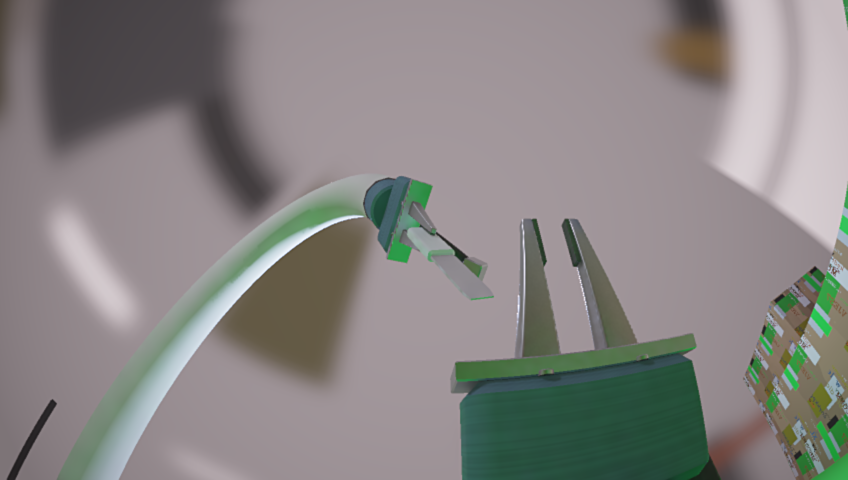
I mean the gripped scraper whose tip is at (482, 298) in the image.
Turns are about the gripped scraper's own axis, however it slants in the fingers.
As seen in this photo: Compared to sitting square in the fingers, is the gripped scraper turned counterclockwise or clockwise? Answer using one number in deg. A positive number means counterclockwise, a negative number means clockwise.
15
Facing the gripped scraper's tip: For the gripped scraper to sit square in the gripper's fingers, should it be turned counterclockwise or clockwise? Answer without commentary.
clockwise
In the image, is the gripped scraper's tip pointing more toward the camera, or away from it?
toward
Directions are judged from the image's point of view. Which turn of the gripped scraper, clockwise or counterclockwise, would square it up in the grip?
clockwise
